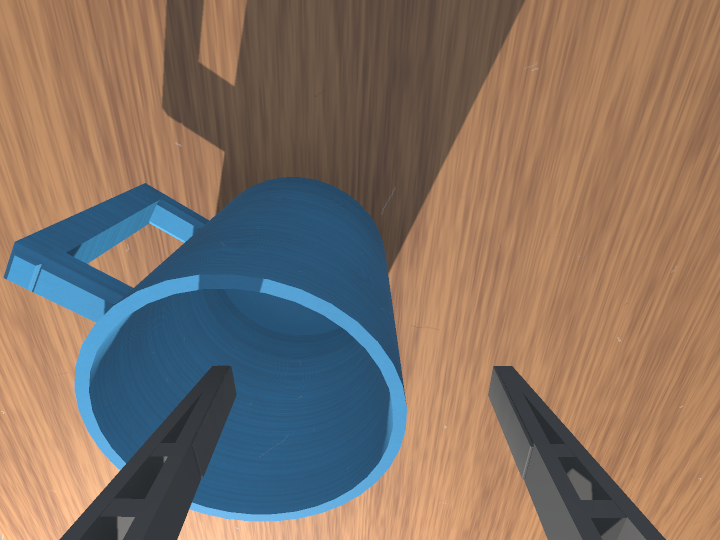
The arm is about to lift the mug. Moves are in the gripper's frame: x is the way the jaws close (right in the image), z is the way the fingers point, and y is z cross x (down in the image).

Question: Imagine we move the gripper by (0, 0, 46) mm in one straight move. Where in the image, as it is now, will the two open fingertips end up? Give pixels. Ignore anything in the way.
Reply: (269, 298) and (454, 298)

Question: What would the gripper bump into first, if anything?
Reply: Nothing

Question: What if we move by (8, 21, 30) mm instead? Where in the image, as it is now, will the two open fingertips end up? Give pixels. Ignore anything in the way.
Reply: (289, 368) and (481, 368)

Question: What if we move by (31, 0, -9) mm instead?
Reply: (345, 404) and (622, 404)
